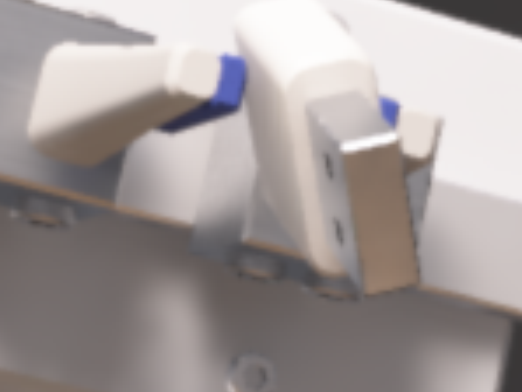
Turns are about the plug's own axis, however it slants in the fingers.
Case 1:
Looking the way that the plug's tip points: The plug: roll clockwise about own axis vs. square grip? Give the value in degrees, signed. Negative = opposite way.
+29

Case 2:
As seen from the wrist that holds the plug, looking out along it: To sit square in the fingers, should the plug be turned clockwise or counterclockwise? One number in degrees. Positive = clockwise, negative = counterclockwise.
-29

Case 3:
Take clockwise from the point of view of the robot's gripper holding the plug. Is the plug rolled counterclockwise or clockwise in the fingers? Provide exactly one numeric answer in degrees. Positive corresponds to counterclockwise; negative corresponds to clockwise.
-29

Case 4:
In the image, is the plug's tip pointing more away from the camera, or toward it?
Toward

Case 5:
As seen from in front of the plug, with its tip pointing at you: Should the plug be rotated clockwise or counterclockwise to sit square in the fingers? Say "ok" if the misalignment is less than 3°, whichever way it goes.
Clockwise
